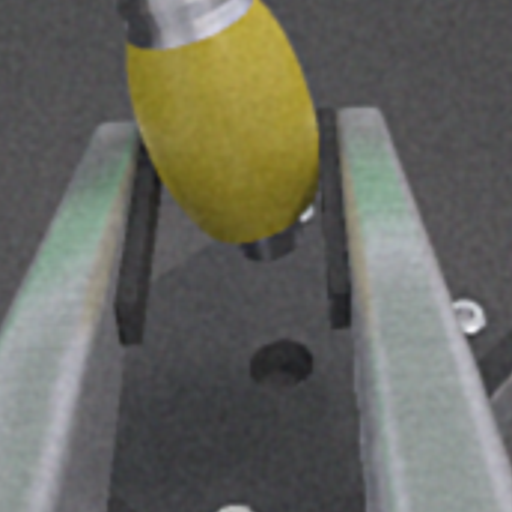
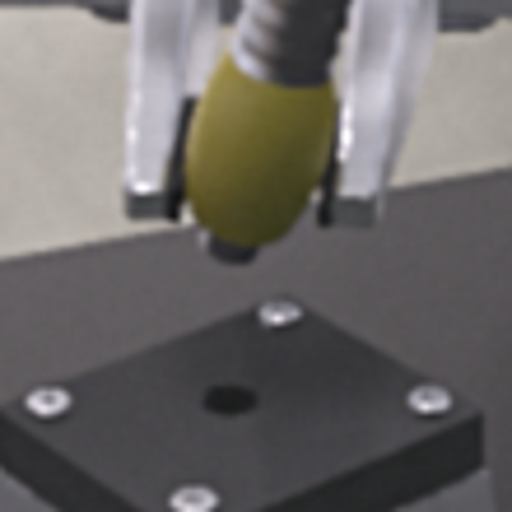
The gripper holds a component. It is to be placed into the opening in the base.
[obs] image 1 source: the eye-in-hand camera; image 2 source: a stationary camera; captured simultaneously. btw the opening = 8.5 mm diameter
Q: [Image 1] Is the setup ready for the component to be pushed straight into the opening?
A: No. Tilt the component's back end 14° right and 6° towards the camera, pivoting on its tip. Move the component 1.8 mm away from the camera. Then slide it straight in.
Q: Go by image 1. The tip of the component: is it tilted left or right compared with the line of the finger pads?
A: right
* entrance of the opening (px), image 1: (281,364)
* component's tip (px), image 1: (273,240)
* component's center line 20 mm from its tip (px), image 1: (222,101)
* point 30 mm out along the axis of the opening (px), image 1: (268,183)
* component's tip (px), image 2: (229,249)
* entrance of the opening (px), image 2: (229,400)
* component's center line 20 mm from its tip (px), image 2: (263,129)
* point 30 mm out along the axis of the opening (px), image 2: (229,207)
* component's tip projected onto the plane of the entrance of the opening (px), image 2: (229,393)
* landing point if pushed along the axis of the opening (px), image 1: (282,374)
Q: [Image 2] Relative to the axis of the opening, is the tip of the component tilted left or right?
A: left
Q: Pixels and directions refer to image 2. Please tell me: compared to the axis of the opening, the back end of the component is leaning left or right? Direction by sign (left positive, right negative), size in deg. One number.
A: -13
